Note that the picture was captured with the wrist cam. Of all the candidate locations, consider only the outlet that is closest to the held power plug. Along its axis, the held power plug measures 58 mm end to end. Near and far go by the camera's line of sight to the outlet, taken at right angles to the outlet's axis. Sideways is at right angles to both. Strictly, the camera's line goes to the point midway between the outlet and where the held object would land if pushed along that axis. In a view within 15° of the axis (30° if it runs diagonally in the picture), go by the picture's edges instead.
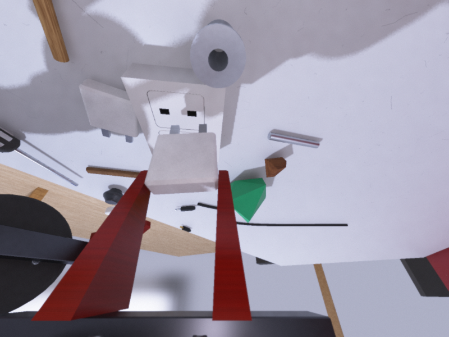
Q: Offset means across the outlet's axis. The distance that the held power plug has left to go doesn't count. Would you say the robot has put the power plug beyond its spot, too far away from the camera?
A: Yes
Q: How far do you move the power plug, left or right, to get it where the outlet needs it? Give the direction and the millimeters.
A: 10.9 mm left
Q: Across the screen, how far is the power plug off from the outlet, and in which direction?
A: 10.9 mm to the right
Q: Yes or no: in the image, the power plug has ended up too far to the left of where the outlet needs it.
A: No
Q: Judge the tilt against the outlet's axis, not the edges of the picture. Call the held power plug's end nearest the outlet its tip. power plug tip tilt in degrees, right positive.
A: -3
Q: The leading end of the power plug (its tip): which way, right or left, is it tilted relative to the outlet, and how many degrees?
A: Left, 3°
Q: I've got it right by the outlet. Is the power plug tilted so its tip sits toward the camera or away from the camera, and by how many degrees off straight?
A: Tip away from the camera, 2°
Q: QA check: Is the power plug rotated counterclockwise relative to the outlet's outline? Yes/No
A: Yes
